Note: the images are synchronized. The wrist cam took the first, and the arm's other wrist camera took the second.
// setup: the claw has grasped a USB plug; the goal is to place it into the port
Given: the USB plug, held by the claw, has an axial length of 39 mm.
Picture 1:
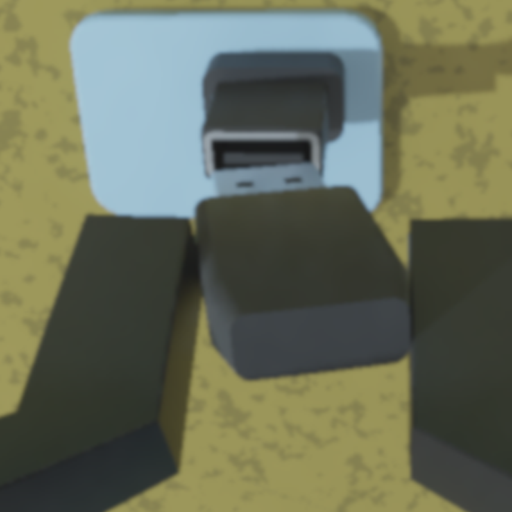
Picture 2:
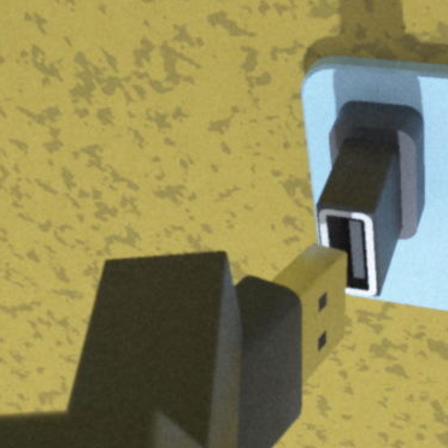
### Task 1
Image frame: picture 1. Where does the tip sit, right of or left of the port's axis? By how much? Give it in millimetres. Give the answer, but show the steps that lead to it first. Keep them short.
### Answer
Tip at (264, 185), port at (261, 155)
Gap along the axis ≈ 7.2 mm
Pushed straight in, it lands at (270, 154)
Its miss has a component of 8.5 px right
Scale that way ≈ 8.29 px/mm
Offset = 8.5 / 8.29 = 1.0 mm
So: right, 1.0 mm

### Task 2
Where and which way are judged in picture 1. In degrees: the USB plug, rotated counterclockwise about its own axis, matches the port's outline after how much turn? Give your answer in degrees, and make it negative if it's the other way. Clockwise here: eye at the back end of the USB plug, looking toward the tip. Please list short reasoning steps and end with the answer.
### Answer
Across its tip, its midline runs from (212, 189) to (316, 180)
Matched to the port, that would run from (212, 189) to (316, 180)
So it's rolled about 0°
So: 0

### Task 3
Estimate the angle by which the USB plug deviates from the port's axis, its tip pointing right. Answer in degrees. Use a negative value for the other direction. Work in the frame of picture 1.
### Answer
-10

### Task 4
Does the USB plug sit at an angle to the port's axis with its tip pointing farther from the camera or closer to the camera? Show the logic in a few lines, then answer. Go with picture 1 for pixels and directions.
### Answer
Tip at (264, 185)
30 mm back along its center line: (304, 293)
If it were straight, that would be at (229, 359)
The difference has a component of 68.1 px closer to the camera
At about 8.53 px/mm, that's 68.1 / 8.53 = 8.0 mm
Its back end leans asin(8.0 / 30) = 15° that way, so its tip points farther from the camera
So: farther

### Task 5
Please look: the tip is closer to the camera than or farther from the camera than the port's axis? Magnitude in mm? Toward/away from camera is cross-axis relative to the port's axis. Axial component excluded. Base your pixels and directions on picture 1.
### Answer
closer, 0.5 mm

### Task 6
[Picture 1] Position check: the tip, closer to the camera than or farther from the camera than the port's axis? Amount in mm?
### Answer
closer, 0.5 mm
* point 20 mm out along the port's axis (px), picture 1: (240, 251)
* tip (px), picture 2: (329, 290)
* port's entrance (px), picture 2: (348, 253)
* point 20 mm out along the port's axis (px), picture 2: (300, 383)
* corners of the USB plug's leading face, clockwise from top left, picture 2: (312, 240), (347, 251), (345, 337), (312, 326)
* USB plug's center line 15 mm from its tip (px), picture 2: (259, 361)
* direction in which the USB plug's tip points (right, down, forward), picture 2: [0.52, -0.43, 0.74]
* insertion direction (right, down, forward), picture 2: [0.30, -0.66, 0.69]
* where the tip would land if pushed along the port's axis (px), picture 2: (345, 246)

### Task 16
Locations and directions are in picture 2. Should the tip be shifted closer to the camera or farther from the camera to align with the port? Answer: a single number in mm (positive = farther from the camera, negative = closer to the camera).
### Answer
1.0

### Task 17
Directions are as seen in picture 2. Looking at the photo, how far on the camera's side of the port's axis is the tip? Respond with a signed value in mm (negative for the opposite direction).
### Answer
1.0
